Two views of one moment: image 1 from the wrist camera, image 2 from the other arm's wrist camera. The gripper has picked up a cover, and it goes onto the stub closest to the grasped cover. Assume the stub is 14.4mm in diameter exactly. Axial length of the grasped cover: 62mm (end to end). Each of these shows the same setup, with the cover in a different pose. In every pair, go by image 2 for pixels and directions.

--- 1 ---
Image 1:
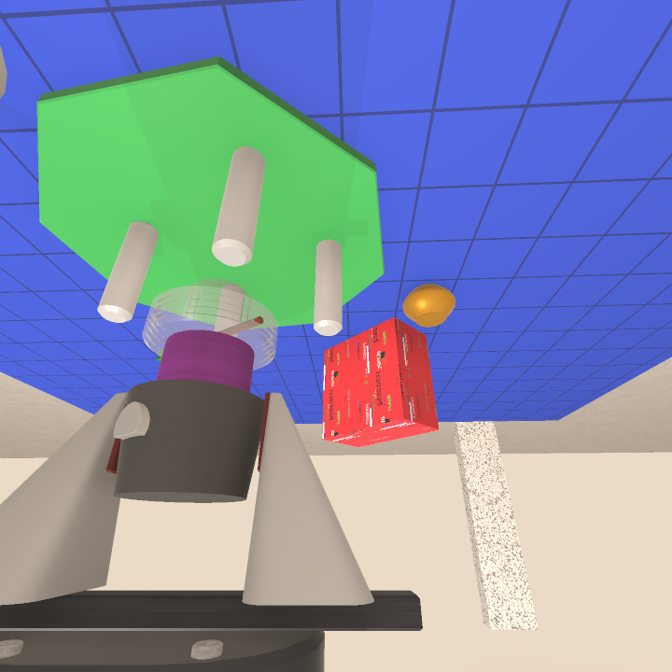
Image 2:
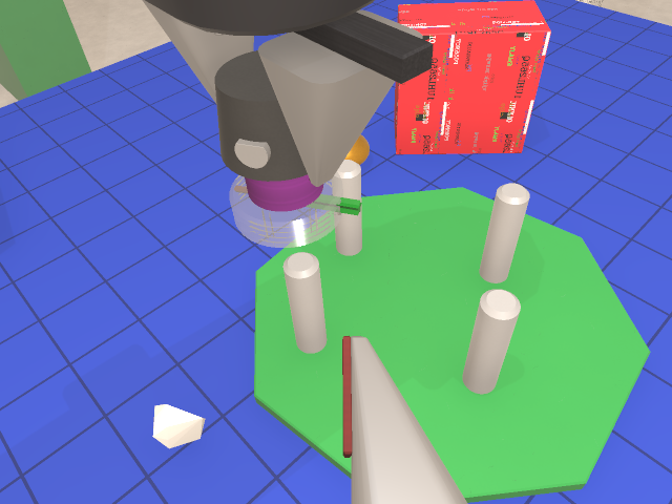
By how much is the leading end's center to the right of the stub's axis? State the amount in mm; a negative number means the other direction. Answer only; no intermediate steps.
-1.5
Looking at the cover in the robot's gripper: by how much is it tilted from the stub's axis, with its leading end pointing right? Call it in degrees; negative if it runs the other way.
0
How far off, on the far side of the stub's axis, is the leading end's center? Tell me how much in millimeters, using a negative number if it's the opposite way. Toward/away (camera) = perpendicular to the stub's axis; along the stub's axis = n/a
-1.0
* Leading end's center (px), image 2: (292, 229)
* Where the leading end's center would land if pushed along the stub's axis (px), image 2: (297, 264)

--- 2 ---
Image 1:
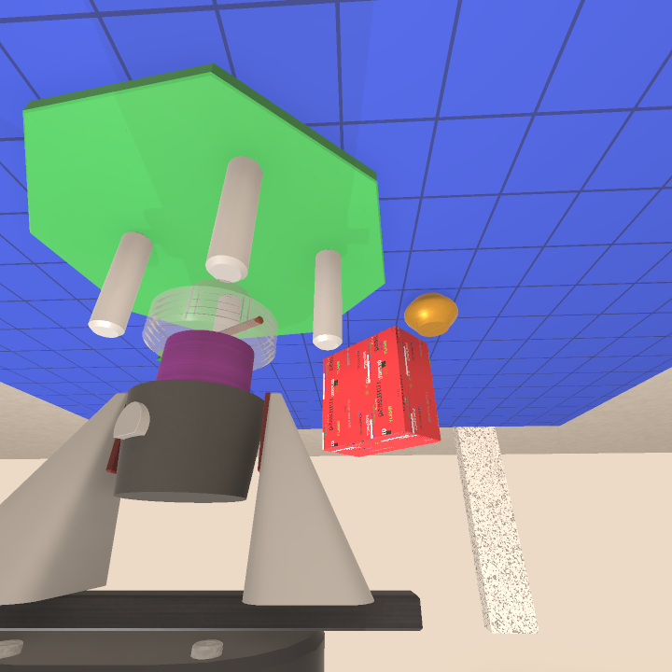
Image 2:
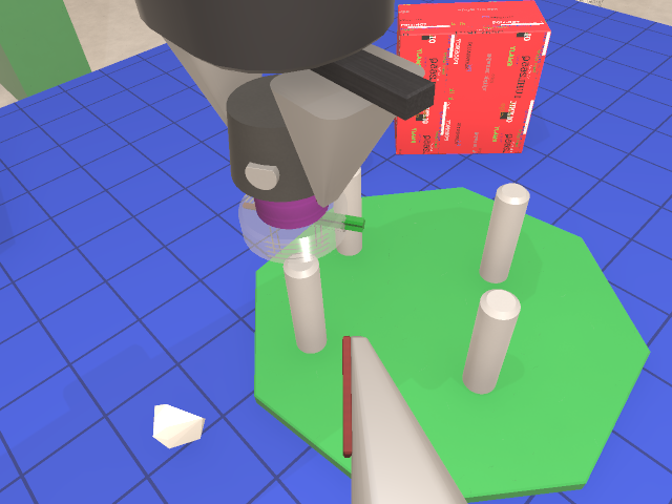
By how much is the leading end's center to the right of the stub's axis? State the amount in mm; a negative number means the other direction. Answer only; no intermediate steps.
0.0
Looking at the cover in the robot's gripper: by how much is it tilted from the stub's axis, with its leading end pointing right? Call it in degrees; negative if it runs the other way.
0
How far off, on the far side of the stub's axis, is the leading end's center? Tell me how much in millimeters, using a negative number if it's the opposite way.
0.0
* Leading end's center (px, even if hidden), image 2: (298, 244)
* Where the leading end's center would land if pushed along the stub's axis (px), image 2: (300, 261)
